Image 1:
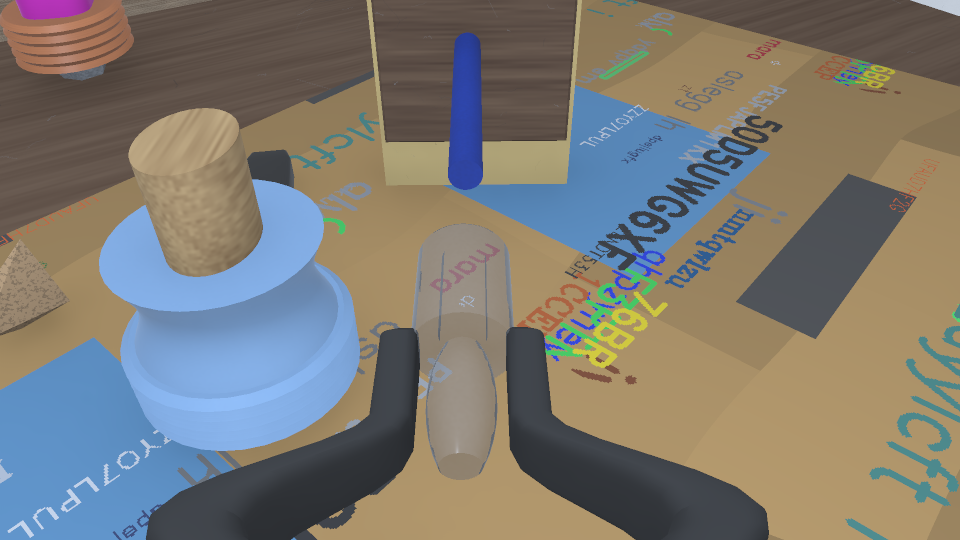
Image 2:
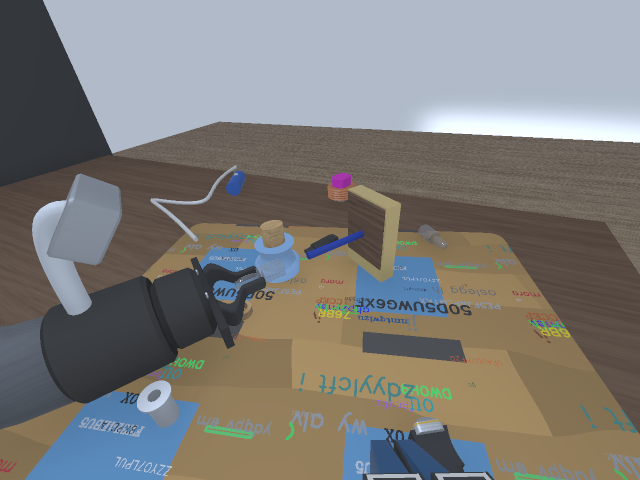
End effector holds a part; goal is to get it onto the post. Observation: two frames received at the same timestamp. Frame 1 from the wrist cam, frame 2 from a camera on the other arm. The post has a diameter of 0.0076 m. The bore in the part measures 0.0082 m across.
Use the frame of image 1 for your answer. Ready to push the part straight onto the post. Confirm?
Yes. It's lined up and straight, so guide it straight on.
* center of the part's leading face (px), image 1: (464, 259)
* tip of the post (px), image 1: (465, 175)
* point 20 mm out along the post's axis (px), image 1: (464, 230)
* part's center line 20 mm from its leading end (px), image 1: (462, 336)
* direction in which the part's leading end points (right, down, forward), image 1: [-0.01, -0.64, 0.77]
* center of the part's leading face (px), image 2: (281, 266)
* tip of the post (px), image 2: (307, 256)
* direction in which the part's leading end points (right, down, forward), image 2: [0.84, -0.33, 0.42]
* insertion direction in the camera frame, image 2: [0.84, -0.33, 0.42]
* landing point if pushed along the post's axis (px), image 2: (307, 256)
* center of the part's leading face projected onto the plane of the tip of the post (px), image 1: (465, 175)
